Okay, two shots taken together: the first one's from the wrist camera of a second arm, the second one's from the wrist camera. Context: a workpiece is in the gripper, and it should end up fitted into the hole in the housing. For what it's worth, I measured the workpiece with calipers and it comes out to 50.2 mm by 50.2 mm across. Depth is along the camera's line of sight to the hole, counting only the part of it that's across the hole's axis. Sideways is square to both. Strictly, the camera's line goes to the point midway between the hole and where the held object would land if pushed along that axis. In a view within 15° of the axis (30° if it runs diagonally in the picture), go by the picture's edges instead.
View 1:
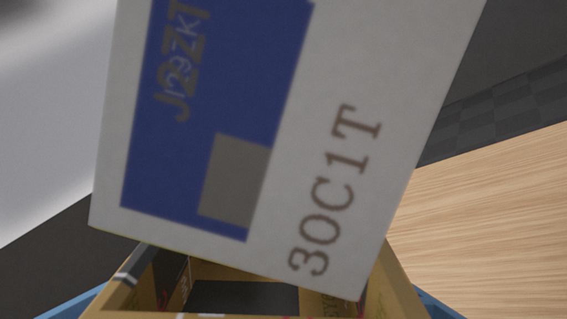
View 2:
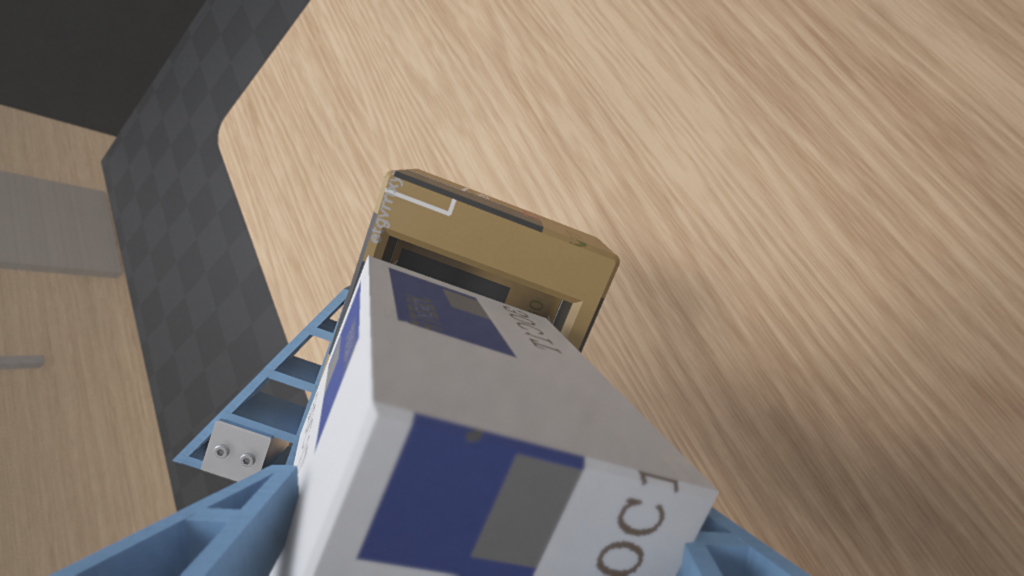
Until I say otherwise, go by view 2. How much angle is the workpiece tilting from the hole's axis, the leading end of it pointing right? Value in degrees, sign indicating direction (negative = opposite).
-15
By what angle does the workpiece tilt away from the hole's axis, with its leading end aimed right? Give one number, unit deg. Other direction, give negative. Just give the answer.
-15
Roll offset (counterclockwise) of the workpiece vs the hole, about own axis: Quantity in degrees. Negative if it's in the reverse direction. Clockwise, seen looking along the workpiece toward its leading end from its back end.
-3
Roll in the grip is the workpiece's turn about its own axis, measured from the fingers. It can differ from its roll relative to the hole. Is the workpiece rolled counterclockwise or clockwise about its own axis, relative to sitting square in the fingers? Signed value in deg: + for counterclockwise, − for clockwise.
-21
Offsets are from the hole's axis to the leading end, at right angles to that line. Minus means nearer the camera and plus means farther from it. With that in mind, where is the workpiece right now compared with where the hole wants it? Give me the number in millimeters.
+2.9 mm
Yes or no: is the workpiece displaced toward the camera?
No
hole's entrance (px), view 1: x=264, y=231
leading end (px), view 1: x=246, y=210
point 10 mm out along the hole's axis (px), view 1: x=264, y=199
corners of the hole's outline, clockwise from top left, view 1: x=196, y=189, x=343, y=193, x=392, y=311, x=115, y=303
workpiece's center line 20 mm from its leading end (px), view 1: x=267, y=138
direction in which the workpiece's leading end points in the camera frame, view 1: [-0.28, 0.93, 0.25]
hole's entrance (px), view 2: x=449, y=358
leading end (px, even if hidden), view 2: x=426, y=373
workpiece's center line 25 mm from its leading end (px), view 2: x=438, y=418
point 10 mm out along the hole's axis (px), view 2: x=444, y=371
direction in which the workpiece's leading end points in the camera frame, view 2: [-0.25, -0.26, 0.93]
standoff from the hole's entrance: 8.1 mm
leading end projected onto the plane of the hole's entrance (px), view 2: x=431, y=362
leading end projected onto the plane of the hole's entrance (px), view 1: x=247, y=236
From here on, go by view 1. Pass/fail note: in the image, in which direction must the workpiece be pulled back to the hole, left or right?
Right
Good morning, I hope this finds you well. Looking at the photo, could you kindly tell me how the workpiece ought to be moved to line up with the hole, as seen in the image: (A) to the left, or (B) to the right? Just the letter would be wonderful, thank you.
B
